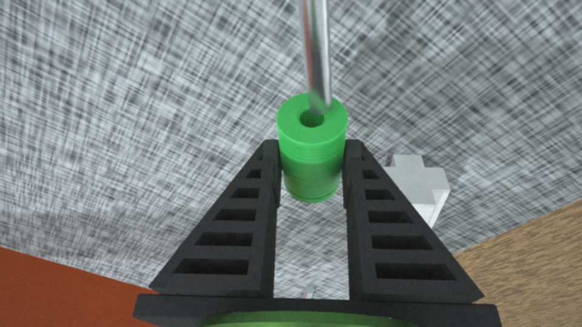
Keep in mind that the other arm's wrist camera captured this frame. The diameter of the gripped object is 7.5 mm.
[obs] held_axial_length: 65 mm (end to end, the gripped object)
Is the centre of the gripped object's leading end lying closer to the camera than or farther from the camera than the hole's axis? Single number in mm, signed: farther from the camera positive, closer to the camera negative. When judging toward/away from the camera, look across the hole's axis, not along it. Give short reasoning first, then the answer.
Tip at [320, 106], hole at [311, 116]
Gap along the axis ≈ 0.8 mm
Pushed straight in, it lands at [320, 108]
Its miss has a component of 8.0 px farther from the camera
Scale that way ≈ 2.32 px/mm
Offset = 8.0 / 2.32 = 3.4 mm
Answer: 3.4
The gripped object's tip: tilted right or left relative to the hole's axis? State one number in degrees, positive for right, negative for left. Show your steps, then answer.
Tip at [320, 106]
30 mm back along its center line: [314, 15]
If it were straight, that would be at [323, 17]
The difference has a component of 9.1 px left
At about 4.15 px/mm, that's 9.1 / 4.15 = 2.2 mm
Its tail end leans asin(2.2 / 30) = 4° that way, so its tip points right
Answer: 4
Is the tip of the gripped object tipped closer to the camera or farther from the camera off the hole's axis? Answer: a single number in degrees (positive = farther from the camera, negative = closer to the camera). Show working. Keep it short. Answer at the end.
If it were straight, the gripped object would be seen about 45° from end-on
It's seen about 47° from end-on
Its tail end leans 47 - 45 = 2° farther from the camera, so its tip points closer to the camera
Answer: -2
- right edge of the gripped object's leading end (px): [332, 105]
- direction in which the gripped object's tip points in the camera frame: [0.12, 0.61, 0.78]
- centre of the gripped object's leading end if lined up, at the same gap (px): [311, 114]
